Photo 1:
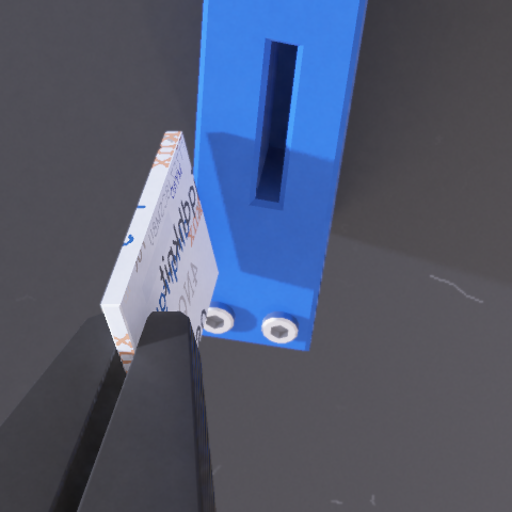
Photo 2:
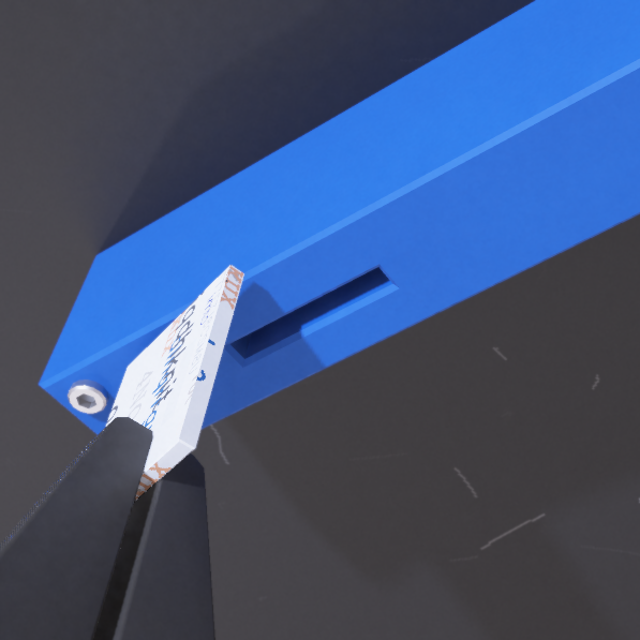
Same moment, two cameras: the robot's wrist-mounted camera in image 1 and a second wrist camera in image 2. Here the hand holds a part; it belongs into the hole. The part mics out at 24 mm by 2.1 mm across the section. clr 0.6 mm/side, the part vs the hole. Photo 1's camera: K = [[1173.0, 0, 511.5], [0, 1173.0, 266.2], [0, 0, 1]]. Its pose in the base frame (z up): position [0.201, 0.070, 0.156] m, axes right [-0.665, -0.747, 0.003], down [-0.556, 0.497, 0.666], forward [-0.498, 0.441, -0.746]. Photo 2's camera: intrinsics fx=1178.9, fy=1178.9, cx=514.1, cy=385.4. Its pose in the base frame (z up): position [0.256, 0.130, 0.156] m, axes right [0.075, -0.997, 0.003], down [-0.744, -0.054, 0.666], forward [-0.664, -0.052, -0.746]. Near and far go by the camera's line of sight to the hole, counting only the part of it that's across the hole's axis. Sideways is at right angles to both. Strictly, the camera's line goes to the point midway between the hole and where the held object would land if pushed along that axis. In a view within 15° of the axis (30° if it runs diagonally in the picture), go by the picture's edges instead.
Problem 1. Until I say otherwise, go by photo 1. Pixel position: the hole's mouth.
[274, 129]
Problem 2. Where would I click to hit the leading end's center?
[193, 205]
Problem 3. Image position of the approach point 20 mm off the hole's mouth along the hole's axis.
[248, 229]
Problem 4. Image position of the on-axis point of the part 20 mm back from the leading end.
[160, 308]
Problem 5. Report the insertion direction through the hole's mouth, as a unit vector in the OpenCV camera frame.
[0.00, -0.67, 0.75]
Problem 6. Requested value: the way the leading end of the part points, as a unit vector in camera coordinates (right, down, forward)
[0.00, -0.66, 0.75]
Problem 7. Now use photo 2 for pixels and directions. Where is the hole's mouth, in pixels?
[308, 317]
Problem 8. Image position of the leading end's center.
[184, 320]
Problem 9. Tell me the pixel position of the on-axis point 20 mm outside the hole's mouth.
[287, 420]
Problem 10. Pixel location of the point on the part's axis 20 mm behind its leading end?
[150, 425]
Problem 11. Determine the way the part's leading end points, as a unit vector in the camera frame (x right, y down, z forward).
[0.00, -0.67, 0.75]
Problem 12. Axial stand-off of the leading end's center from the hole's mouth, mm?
2.0 mm
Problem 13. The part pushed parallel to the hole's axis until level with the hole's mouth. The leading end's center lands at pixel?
[187, 311]
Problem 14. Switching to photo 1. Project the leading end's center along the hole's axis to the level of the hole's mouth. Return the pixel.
[196, 195]
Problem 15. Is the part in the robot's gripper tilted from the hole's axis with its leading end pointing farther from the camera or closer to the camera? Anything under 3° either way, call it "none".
none
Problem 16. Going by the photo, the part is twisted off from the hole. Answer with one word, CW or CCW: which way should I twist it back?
CW
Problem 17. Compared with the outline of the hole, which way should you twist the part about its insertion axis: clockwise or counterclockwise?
Twist it clockwise.
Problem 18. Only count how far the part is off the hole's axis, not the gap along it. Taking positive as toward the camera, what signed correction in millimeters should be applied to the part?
+14.4 mm
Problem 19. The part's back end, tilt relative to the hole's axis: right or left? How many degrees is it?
0°
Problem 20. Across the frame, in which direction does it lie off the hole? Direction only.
left
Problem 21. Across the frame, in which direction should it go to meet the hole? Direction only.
right
